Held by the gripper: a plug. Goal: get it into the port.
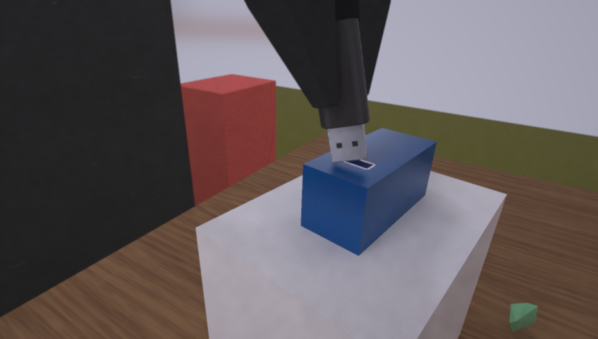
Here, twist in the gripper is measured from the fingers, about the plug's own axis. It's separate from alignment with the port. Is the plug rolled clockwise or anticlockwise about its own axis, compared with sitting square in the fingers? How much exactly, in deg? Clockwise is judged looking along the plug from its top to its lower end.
Anticlockwise, 27°

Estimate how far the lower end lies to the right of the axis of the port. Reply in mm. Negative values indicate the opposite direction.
-2

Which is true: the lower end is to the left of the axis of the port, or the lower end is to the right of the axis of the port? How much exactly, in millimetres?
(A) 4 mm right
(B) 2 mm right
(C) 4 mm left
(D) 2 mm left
D

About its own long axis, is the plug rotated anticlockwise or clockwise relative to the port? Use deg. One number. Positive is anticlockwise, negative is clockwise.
+27

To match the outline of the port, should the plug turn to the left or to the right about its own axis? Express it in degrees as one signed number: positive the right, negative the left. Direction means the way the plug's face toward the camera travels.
-27

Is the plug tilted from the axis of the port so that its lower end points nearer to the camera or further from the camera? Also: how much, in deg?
Nearer, 8°

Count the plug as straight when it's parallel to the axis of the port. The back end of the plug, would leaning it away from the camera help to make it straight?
No

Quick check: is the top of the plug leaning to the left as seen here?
Yes.

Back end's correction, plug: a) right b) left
a

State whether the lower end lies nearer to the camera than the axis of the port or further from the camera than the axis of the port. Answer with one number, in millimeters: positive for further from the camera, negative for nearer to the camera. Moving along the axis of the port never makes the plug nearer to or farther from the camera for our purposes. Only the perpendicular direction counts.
-4

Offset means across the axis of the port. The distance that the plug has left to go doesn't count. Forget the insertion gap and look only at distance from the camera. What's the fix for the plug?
Move it away from the camera.

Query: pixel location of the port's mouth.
(355, 161)

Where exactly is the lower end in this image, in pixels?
(350, 159)

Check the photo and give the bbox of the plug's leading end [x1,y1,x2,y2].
[331, 155, 368, 162]

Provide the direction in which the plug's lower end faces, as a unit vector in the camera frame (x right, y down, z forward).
[0.17, 0.95, 0.25]

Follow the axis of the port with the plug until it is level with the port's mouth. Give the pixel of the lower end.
(349, 165)
